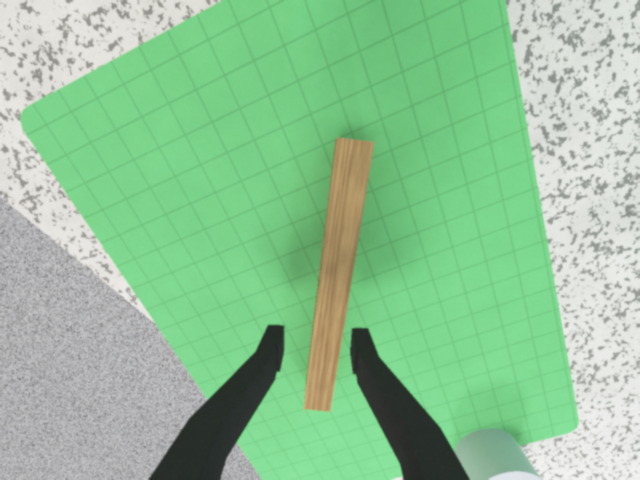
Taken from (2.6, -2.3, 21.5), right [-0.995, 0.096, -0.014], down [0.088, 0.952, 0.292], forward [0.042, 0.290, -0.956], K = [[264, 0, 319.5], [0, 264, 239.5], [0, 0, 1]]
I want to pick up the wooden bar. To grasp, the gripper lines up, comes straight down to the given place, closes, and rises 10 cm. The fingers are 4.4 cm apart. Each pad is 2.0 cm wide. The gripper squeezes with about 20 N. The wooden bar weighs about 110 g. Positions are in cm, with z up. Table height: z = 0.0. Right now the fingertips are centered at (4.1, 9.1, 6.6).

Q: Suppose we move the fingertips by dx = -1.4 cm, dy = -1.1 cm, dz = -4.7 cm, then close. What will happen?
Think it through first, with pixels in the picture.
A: Open fingertips: (308, 288) and (361, 290)
Their height above the table: 1.9 cm
Way in: clear.
The fingers overlap it by 1.2 cm from their tips.
Width at the pads: 2.5 cm
Once gripped, the pads press on it head-on.
Weight: about 110 g
Center of mass: (332, 288), 0.1 cm horizontally from the middle of where it's gripped
The pads can hold that.
Answer: It's held firmly, and lifts cleanly.

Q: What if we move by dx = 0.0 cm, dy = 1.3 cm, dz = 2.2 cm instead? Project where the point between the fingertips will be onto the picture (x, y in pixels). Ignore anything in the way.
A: (318, 380)

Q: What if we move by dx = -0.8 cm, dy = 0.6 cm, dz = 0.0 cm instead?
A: (329, 345)
